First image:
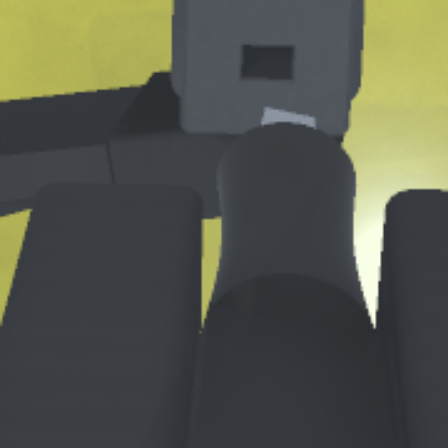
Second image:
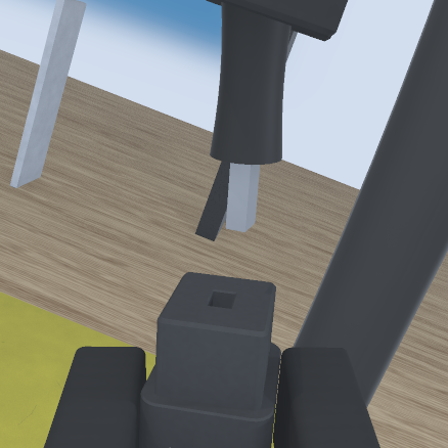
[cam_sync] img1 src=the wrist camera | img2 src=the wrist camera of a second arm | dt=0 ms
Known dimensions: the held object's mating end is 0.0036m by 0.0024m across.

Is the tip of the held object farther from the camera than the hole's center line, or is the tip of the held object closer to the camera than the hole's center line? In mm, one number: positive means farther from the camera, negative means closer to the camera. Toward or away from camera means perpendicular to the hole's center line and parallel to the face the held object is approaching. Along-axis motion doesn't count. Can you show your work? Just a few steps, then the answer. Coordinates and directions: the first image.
The first image: tip at (286, 127), hole at (267, 63)
The second image: tip at (240, 226), hole at (221, 298)
Let g be the gap along the axis, d the offset away from the first image's camera, and s the offset to the right in the first image
s ≈ 1.4 mm
In the first image it looks 4.5 mm out along the axis: 0.36 g + 0.93 d - 0.02 s = 4.5
In the second image it looks 8.4 mm out along the axis: 0.89 g - 0.05 d + 0.45 s = 8.4
Solving: g = 8.8 mm, d = 1.5 mm
Answer: +1.5

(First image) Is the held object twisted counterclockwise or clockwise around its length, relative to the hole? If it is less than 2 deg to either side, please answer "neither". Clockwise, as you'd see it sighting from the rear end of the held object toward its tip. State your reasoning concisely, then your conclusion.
Across its tip, its midline runs from (261, 121) to (310, 132)
Matched to the hole, that would run from (261, 126) to (311, 127)
So it's rolled about 11° clockwise
Answer: clockwise

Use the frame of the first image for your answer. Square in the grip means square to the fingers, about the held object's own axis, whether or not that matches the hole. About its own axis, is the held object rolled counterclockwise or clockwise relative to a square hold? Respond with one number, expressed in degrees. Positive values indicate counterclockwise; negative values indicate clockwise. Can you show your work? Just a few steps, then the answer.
Across its tip, its midline runs from (261, 121) to (310, 132)
Square in the fingers, that would run from (261, 126) to (311, 127)
So it's rolled about 11° clockwise
Answer: -11
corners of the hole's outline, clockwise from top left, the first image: (242, 46), (293, 47), (292, 80), (241, 79)
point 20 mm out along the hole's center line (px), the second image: (233, 131)
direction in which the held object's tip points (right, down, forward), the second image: [-0.08, 0.97, 0.24]
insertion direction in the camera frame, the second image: [-0.08, 0.97, 0.24]
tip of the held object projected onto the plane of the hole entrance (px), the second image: (235, 294)
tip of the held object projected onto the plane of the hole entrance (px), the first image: (285, 80)
